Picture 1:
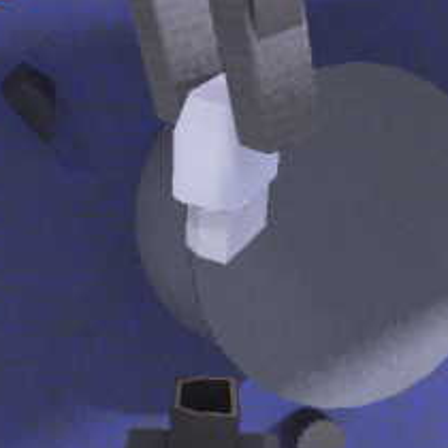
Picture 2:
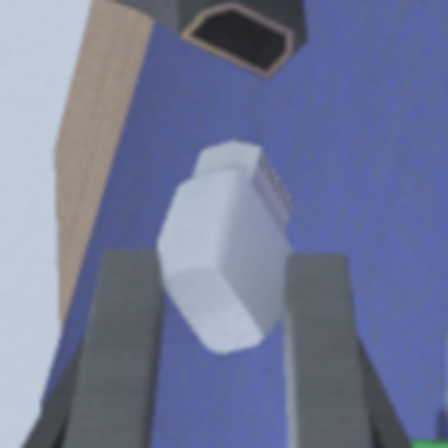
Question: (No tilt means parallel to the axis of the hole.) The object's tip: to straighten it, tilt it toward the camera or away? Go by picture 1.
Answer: Toward, by 17°.
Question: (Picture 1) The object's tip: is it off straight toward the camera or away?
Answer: Away, by 17°.
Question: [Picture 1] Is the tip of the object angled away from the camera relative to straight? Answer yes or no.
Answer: yes
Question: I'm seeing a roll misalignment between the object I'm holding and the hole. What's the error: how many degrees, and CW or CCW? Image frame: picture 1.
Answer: 26° CW
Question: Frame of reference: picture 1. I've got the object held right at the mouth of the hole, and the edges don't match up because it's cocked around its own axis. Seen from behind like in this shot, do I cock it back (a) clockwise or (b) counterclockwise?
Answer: b
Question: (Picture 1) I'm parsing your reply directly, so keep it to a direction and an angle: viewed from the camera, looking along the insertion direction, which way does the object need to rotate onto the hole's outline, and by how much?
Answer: counterclockwise 26°
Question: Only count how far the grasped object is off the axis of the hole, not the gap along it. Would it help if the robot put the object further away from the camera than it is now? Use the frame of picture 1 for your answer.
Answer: No
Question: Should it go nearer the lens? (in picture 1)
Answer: Yes
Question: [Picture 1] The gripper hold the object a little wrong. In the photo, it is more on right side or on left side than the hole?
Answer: Right side
